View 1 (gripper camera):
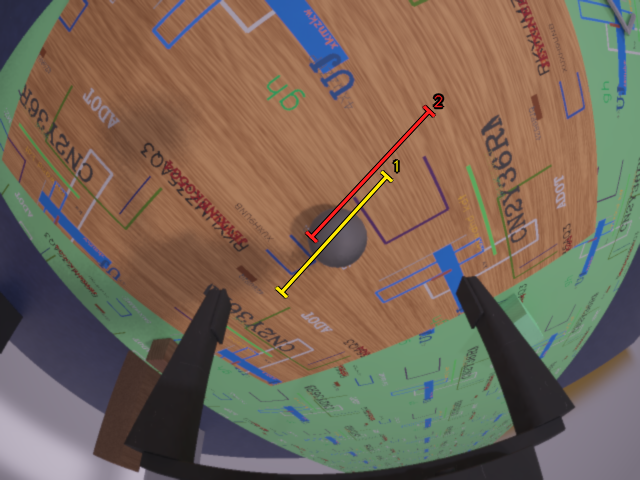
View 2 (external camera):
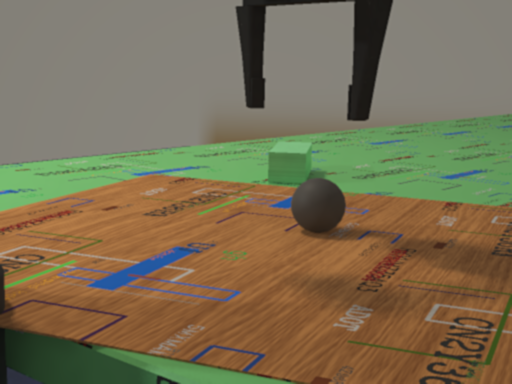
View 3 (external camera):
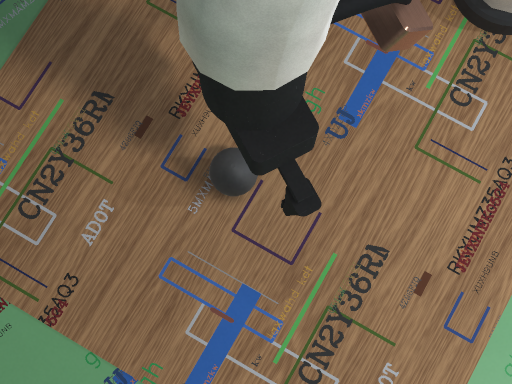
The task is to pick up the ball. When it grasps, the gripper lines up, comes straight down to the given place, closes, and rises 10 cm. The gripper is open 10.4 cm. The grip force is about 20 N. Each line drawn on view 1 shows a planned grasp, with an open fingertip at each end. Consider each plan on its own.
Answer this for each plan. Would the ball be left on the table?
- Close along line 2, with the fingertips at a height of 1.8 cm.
Yes.
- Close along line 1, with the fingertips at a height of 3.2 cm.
Yes.
